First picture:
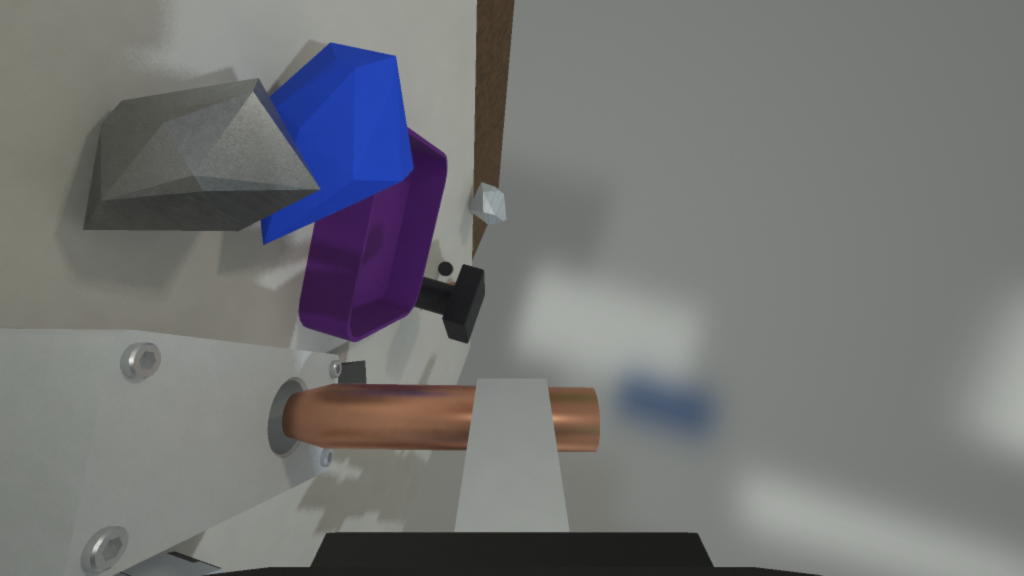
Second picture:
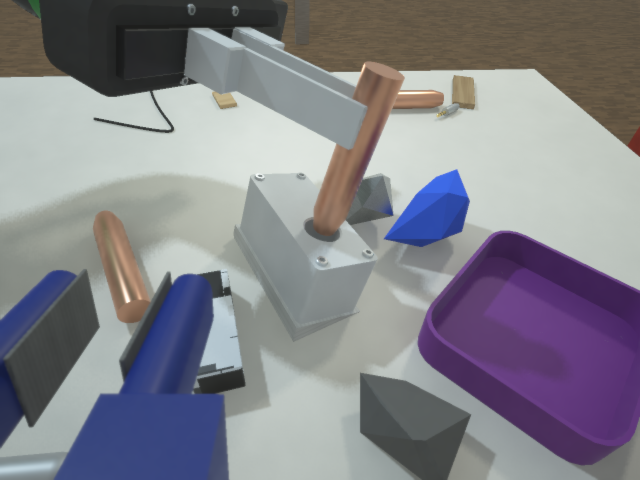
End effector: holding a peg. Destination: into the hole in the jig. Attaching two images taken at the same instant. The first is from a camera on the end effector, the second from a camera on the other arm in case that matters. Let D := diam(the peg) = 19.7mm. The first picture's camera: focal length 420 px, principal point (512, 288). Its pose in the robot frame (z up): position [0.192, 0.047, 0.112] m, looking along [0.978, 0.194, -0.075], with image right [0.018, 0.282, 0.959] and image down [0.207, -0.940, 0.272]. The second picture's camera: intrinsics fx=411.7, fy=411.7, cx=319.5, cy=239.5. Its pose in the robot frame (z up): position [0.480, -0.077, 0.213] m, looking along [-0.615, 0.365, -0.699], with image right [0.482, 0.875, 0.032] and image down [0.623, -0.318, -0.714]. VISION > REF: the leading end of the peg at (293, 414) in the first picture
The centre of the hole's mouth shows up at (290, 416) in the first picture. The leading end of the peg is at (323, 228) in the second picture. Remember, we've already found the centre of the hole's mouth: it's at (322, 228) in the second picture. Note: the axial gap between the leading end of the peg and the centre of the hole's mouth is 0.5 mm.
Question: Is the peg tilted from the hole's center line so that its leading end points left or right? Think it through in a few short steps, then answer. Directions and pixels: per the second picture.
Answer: Leading end at (323, 228)
50 mm back along its center line: (352, 155)
If it were straight, that would be at (350, 152)
The difference has a component of 2.6 px right
At about 1.92 px/mm, that's 2.6 / 1.92 = 1.4 mm
Its tail end leans asin(1.4 / 50) = 2° that way, so its leading end points left
Answer: Left

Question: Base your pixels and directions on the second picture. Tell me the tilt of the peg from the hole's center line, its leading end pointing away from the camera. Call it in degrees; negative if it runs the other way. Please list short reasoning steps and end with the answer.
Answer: Leading end at (323, 228)
50 mm back along its center line: (352, 155)
If it were straight, that would be at (350, 152)
The difference has a component of 1.5 px toward the camera
At about 0.75 px/mm, that's 1.5 / 0.75 = 2.0 mm
Its tail end leans asin(2.0 / 50) = 2° that way, so its leading end points away from the camera
Answer: +2

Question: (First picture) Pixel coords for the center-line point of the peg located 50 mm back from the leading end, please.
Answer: (453, 417)

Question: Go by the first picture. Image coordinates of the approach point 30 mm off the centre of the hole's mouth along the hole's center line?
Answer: (386, 417)

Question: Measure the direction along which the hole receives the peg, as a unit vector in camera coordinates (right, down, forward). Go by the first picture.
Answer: [-1.00, -0.01, 0.02]

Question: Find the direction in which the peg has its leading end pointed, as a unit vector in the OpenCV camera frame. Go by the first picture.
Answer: [-1.00, -0.02, -0.02]

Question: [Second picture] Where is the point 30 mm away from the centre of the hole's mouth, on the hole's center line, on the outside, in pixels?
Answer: (337, 185)

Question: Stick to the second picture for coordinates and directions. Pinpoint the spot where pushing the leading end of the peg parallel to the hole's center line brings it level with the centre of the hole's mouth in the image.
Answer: (323, 229)

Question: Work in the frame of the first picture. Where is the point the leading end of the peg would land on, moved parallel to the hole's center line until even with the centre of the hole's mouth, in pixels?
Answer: (291, 414)
